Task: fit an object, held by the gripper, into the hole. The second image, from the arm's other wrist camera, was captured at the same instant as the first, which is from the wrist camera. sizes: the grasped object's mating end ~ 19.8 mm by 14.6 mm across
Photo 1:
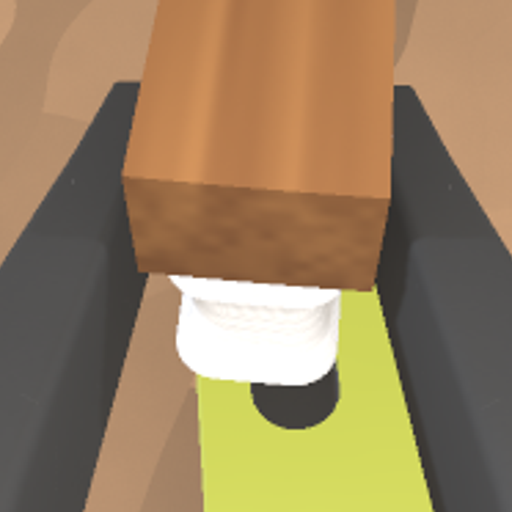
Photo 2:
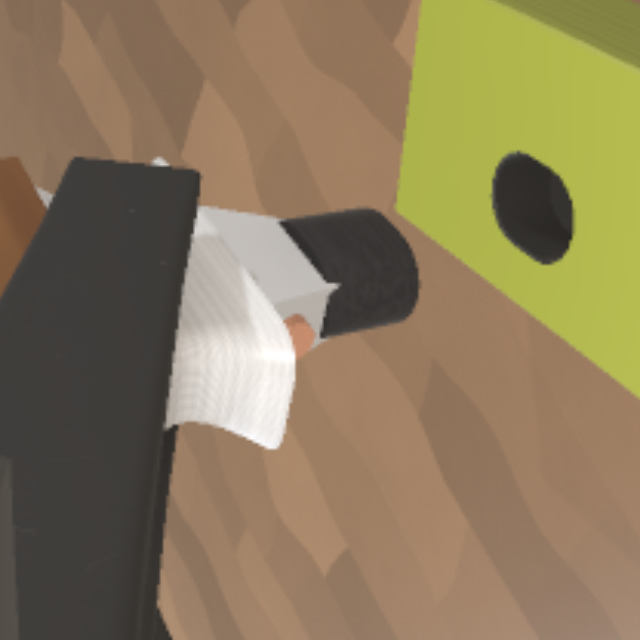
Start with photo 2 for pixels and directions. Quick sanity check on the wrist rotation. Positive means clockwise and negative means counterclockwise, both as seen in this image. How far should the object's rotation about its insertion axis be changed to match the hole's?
-9.5°
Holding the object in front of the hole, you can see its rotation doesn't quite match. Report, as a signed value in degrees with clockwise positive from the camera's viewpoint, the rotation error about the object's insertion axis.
+9.5 degrees
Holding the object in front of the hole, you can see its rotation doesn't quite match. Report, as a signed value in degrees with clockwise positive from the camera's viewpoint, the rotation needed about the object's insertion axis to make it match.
-9.5 degrees
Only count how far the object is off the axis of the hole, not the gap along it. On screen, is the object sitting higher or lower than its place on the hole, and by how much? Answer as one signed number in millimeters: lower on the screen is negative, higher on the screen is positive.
-5 mm
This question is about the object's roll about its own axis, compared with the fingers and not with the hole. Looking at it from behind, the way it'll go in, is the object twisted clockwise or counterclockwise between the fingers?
clockwise
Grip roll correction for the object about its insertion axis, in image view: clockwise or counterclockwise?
counterclockwise
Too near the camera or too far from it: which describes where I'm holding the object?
Too far from it.
